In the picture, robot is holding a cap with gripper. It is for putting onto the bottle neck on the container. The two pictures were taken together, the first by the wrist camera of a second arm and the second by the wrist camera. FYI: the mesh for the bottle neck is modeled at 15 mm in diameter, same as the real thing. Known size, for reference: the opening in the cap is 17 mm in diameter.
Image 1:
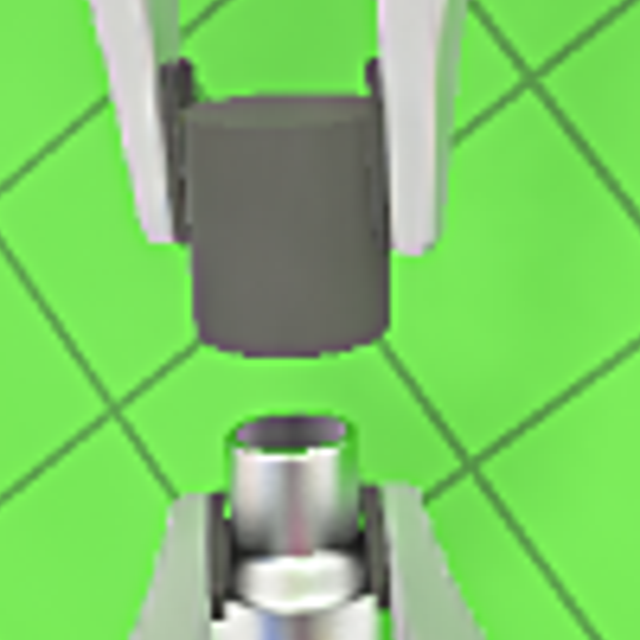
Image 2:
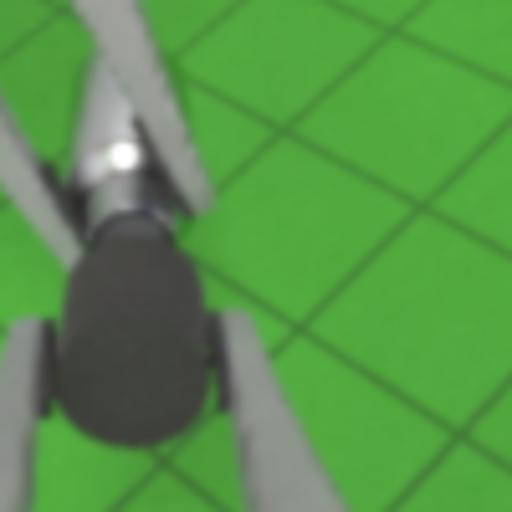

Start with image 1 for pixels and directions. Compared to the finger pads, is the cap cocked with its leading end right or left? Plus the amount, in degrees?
left, 2.4 deg
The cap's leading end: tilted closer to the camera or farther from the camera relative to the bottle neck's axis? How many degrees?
farther, 1.8 deg
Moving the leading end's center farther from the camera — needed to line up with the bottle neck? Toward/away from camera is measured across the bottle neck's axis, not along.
no
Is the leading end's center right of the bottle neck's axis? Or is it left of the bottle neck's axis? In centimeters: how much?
right, 0.1 cm
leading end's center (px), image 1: [292, 328]
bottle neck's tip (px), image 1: [291, 432]
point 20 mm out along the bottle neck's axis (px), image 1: [281, 255]
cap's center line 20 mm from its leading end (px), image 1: [285, 146]
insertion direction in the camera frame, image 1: [0.06, 0.93, 0.36]
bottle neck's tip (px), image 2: [132, 248]
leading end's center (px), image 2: [134, 296]
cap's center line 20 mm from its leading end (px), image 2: [131, 370]
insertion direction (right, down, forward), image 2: [0.00, -0.52, 0.86]
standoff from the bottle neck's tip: 1.1 cm
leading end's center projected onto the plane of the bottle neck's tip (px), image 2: [133, 259]
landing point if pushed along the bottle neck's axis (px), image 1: [297, 426]
